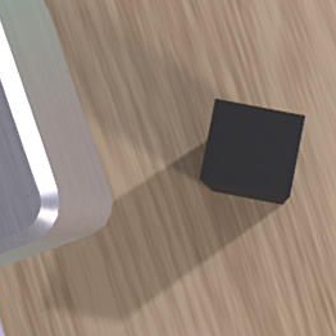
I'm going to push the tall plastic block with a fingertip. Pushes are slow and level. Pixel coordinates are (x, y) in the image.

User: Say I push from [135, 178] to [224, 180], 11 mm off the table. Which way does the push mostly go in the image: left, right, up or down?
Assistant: right

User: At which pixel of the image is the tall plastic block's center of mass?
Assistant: [253, 158]

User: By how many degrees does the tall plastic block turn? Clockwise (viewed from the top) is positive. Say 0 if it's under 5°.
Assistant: -14
